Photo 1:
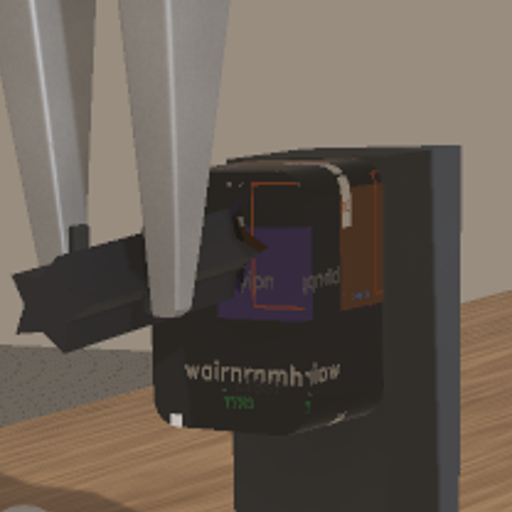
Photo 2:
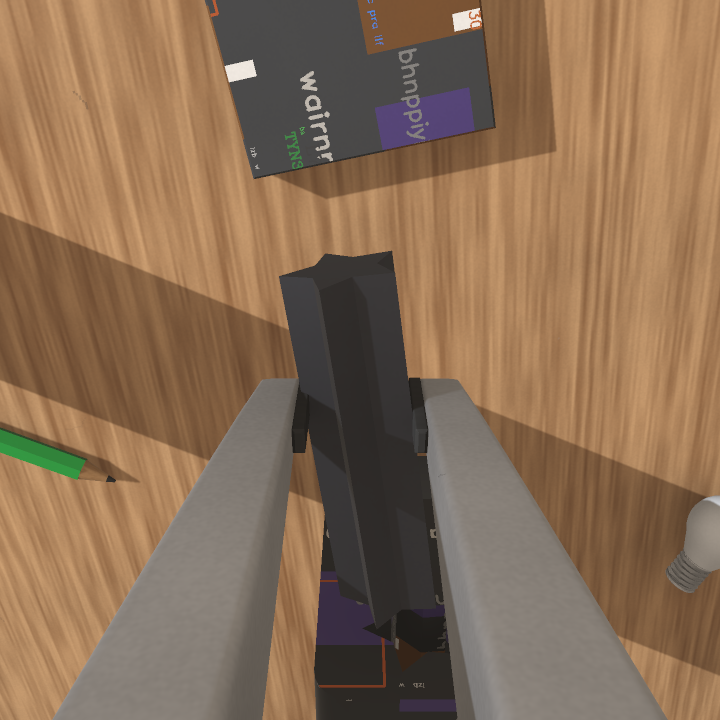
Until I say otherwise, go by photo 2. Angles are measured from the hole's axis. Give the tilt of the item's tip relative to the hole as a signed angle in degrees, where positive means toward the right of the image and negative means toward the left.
+8°
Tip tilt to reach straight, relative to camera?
2° away from the camera.
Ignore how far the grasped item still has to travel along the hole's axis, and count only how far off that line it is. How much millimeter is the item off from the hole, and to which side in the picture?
5.2 mm to the left
